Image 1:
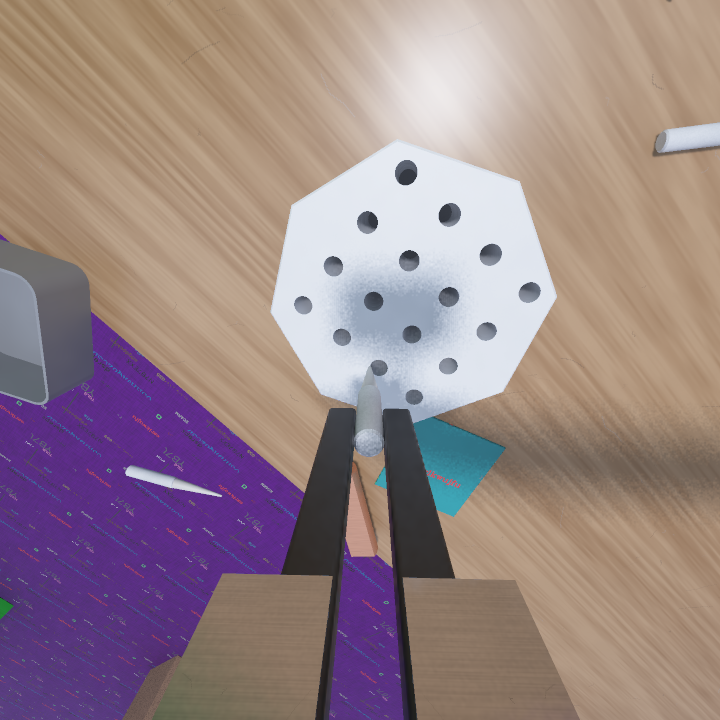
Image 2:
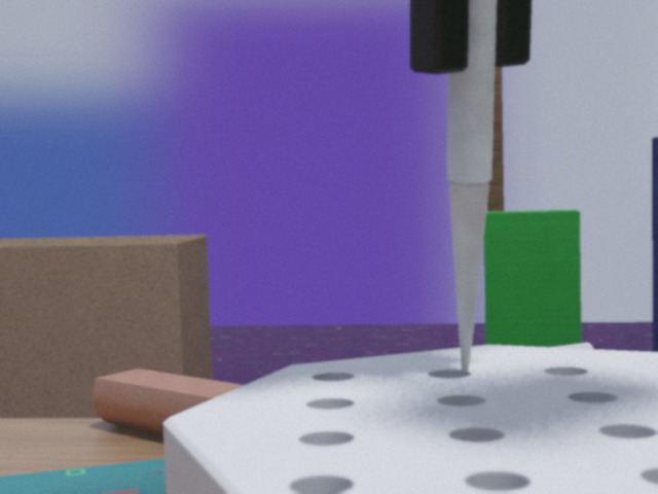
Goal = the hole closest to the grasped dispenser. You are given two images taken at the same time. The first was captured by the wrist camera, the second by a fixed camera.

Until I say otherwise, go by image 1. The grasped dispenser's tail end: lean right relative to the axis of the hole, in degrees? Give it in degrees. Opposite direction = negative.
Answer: 4
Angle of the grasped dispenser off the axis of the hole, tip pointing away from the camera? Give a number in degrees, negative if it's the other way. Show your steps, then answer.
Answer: If it were straight, the grasped dispenser would be seen about 26° from end-on
It's seen about 16° from end-on
Its tail end leans 26 - 16 = 10° towards the camera, so its tip points away from the camera
Final answer: 10
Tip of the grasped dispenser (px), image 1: [369, 367]
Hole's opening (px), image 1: [378, 367]
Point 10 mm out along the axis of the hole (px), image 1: [377, 374]
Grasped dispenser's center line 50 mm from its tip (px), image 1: [369, 392]
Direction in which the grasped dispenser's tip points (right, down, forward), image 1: [0.02, -0.26, 0.96]
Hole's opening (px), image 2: [449, 373]
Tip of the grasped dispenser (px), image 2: [465, 369]
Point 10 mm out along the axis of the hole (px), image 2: [448, 338]
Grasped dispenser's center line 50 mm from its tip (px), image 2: [468, 198]
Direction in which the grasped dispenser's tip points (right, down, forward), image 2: [0.01, 0.96, 0.27]
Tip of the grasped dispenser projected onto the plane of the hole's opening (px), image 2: [465, 370]
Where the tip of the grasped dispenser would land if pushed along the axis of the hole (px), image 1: [369, 367]
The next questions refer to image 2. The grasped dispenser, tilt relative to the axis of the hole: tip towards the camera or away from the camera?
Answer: Away
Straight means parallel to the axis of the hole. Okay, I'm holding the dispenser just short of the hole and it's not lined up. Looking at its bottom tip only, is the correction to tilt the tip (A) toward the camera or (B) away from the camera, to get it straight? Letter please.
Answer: A
